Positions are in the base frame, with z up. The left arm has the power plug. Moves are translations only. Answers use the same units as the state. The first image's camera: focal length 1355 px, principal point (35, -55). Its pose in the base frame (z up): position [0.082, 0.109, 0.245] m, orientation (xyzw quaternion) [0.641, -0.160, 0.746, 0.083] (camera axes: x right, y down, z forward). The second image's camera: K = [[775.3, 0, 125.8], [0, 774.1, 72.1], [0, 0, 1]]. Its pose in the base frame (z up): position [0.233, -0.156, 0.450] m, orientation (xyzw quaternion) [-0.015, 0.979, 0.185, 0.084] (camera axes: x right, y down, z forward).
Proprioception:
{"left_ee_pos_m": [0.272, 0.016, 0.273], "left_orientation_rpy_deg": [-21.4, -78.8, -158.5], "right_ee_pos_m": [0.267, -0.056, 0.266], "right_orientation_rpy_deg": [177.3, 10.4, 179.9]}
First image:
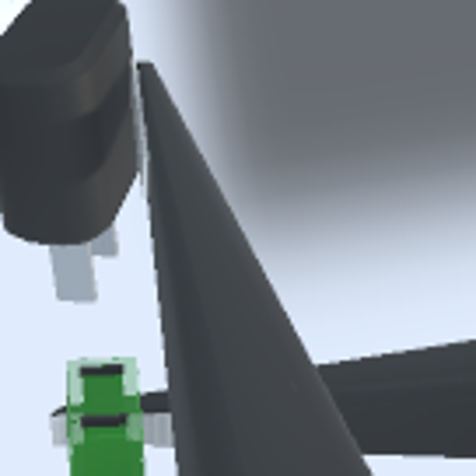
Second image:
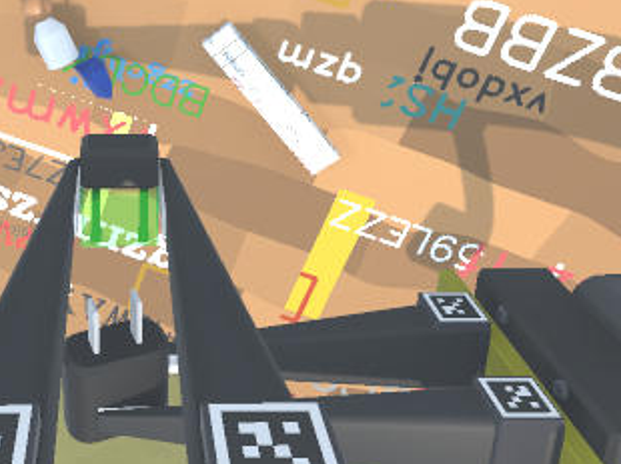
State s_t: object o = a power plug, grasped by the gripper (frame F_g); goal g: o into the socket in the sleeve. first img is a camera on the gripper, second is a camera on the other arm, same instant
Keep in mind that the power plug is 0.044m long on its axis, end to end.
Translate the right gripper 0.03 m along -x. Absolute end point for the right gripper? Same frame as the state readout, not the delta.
[0.237, -0.056, 0.266]

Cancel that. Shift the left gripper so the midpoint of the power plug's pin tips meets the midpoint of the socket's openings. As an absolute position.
[0.270, -0.006, 0.274]
